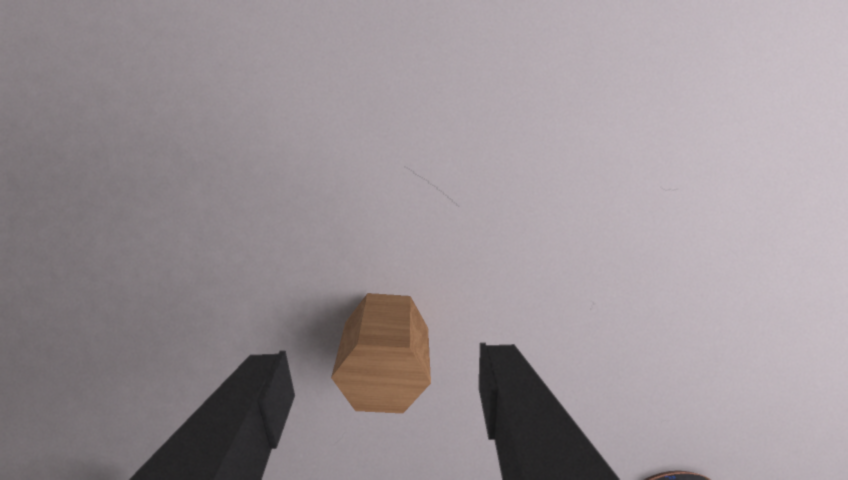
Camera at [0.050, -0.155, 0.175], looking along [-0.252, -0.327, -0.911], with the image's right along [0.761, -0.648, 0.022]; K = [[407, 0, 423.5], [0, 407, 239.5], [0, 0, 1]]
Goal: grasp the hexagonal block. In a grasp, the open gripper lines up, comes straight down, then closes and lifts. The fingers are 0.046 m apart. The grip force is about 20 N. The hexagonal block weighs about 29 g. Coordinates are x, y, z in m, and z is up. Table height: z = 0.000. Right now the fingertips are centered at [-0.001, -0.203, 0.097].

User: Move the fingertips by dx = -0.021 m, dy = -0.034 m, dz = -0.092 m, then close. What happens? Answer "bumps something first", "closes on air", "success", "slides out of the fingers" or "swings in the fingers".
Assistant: bumps something first

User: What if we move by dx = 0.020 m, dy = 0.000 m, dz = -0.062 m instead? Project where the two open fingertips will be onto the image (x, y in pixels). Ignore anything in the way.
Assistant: [373, 226] and [497, 222]

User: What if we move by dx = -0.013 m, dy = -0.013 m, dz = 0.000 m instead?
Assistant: [292, 427] and [467, 420]

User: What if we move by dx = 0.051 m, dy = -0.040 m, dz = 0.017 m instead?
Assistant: [581, 418] and [802, 409]

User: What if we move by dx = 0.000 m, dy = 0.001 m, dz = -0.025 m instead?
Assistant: [311, 313] and [465, 307]

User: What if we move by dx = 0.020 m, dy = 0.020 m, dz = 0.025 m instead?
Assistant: [237, 343] and [522, 332]

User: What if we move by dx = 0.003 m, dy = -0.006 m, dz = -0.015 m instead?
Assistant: [328, 341] and [492, 334]

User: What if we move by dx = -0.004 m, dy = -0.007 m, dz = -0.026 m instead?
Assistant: [321, 331] and [469, 325]

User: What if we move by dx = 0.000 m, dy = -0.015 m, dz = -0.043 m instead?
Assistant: [356, 310] and [486, 305]
